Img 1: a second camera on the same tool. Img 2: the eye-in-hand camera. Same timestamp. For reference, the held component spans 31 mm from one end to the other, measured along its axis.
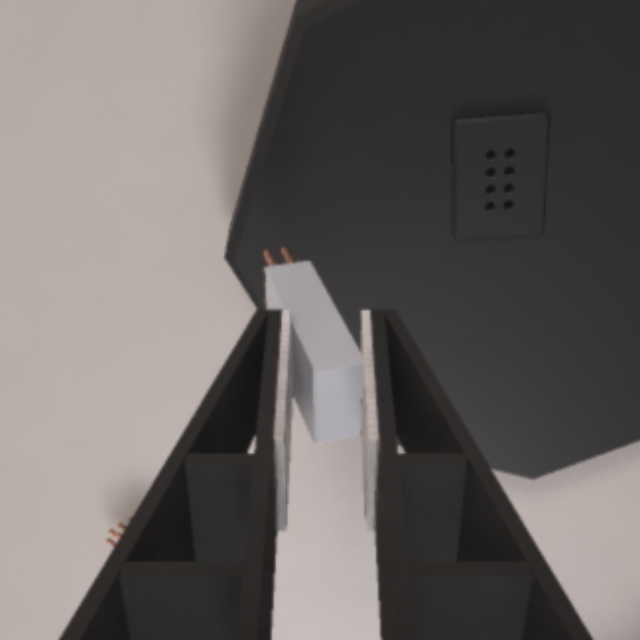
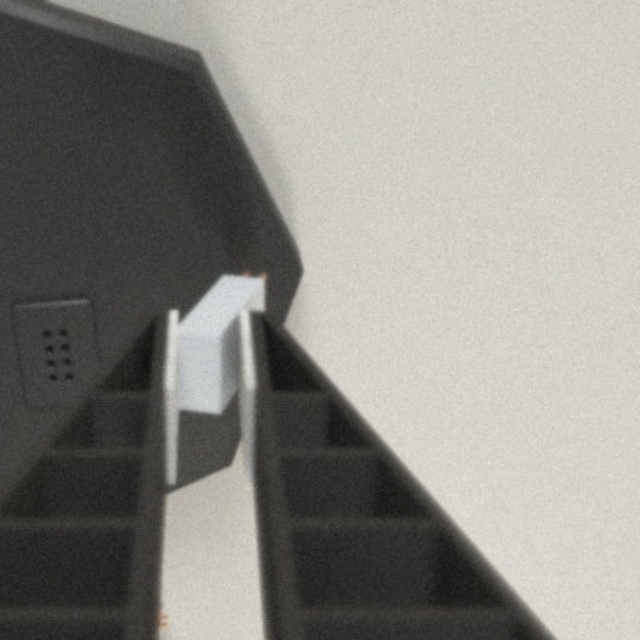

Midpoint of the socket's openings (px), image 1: (500,180)
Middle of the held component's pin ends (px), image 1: (276,275)
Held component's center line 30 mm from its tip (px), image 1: (337,401)
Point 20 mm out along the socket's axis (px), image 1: (523,248)
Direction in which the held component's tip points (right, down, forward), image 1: [-0.28, -0.58, 0.76]
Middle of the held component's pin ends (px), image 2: (254,299)
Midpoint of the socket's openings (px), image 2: (58,356)
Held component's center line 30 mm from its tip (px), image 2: (198,371)
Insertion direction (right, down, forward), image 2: [0.00, -0.40, 0.92]
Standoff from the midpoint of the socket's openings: 5.7 mm
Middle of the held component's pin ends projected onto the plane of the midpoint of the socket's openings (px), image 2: (253,286)
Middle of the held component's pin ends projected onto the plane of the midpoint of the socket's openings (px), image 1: (278,256)
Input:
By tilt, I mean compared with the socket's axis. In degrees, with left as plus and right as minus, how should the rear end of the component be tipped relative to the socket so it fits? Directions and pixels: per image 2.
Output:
-16.2°
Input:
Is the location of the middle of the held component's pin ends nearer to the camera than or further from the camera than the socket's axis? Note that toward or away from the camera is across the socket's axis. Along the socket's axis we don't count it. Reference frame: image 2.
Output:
Nearer
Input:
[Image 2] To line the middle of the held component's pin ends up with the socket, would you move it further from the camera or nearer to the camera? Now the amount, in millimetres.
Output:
Further, 15.0 mm
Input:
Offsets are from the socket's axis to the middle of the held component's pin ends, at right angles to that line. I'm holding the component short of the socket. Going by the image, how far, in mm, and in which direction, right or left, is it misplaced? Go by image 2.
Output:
29.5 mm, right
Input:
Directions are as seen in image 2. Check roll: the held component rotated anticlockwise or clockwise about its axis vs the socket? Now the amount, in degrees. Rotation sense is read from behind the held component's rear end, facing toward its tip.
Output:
Clockwise, 4.6 degrees
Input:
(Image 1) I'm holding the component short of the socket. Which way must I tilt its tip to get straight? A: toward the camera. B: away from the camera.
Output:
B
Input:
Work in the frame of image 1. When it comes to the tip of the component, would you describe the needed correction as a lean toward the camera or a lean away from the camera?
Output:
Away
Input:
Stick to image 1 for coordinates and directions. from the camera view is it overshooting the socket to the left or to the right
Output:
to the left
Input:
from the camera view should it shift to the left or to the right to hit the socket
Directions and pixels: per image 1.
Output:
to the right
